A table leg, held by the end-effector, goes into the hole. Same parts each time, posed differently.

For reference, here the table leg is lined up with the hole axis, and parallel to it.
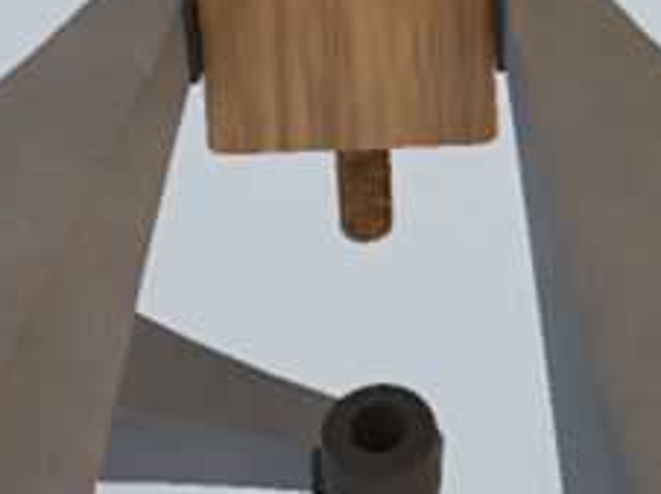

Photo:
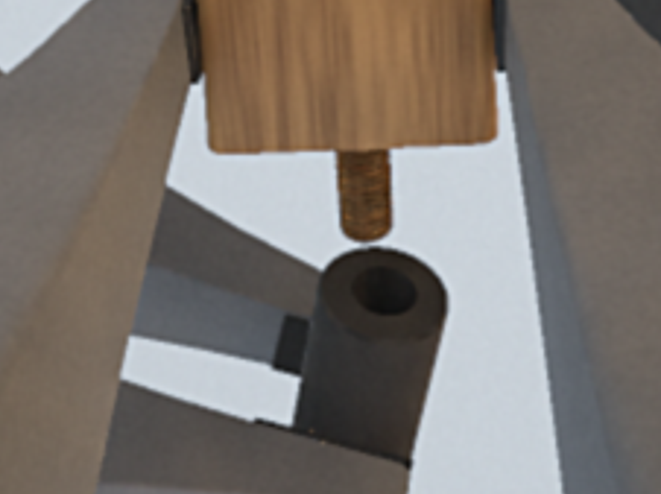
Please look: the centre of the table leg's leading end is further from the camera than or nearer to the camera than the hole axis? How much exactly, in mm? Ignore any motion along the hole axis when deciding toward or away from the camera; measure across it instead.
further, 7.0 mm

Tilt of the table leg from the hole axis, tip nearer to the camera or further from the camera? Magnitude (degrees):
further, 2 degrees

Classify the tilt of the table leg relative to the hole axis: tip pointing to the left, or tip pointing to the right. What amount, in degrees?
right, 12 degrees

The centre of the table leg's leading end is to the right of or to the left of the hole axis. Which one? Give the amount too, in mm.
left, 3.2 mm

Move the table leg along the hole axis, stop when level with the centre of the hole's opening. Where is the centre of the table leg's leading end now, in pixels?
(364, 238)

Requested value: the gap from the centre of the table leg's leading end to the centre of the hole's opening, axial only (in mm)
1.7 mm
